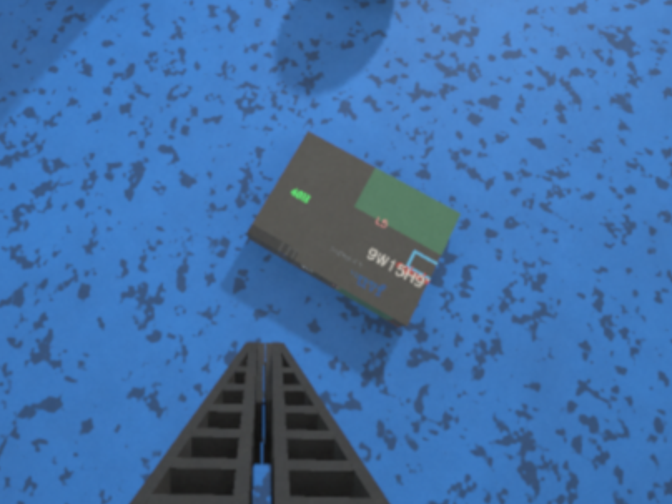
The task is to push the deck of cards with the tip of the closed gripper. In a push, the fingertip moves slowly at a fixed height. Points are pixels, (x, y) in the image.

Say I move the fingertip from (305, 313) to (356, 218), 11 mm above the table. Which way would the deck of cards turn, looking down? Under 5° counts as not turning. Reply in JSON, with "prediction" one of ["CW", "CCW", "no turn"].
{"prediction": "no turn"}
